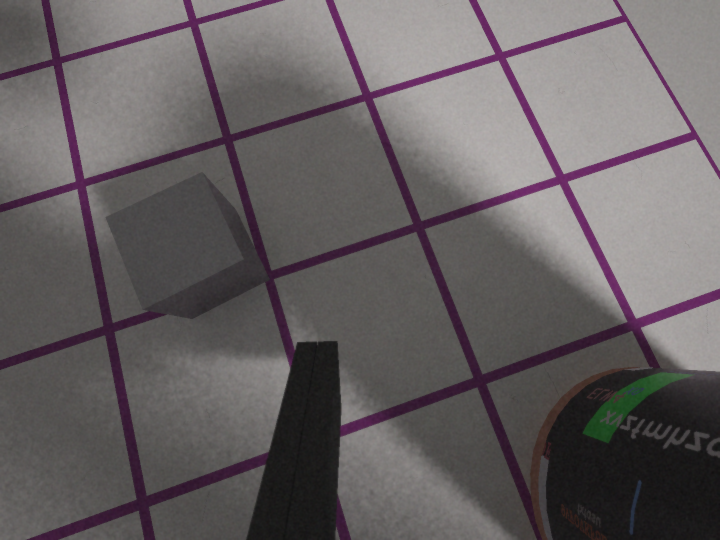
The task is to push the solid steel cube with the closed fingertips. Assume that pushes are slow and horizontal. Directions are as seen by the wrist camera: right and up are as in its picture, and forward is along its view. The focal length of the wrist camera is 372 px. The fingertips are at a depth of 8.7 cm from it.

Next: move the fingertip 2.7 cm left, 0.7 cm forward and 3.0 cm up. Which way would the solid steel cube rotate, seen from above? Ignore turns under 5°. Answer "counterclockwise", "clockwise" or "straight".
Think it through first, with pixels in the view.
The push goes from (320, 376) to (216, 249).
In the view, it goes mostly up.
The center of mass is at (196, 251). Projected to the push's height, it's at (183, 243).
The push's line passes right of the center of mass.
Pushing up, right of the center of mass, turns it counterclockwise.
Answer: counterclockwise
